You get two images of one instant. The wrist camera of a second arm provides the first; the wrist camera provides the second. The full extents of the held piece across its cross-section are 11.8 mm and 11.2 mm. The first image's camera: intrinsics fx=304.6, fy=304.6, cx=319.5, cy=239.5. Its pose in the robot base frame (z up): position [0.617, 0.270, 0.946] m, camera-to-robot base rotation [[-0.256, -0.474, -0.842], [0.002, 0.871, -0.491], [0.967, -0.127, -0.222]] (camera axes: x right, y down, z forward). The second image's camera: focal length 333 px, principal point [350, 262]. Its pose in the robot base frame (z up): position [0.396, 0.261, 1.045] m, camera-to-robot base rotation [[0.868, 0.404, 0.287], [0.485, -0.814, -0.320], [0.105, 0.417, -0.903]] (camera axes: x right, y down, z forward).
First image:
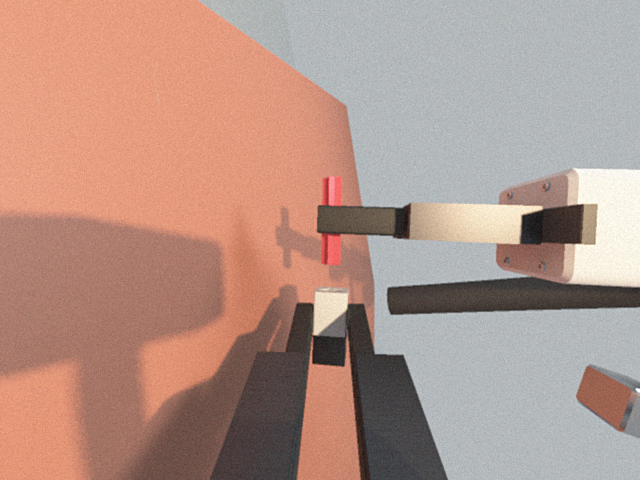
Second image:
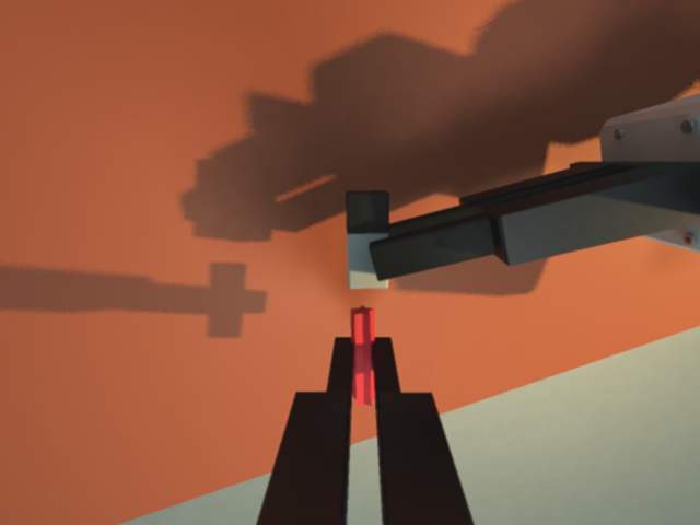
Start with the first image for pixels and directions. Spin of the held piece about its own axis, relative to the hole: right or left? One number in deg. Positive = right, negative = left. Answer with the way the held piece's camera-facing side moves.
2
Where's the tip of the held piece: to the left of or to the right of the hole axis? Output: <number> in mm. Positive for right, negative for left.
-1
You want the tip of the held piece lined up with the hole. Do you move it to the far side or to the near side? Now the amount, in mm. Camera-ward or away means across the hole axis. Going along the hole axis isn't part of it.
2 mm to the near side
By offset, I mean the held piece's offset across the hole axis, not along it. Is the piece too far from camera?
Yes
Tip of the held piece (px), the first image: [331, 264]
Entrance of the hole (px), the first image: [331, 289]
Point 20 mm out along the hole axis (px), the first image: [333, 255]
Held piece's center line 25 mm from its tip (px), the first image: [332, 221]
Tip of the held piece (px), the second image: [362, 310]
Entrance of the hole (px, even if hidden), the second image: [367, 281]
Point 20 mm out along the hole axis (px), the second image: [367, 320]
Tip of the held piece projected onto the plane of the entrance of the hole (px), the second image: [362, 280]
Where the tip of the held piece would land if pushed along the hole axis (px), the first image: [330, 289]
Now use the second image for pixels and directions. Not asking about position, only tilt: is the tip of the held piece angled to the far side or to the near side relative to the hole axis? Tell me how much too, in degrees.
1 deg to the near side
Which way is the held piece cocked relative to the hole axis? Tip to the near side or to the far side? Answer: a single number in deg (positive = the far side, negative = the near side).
-1
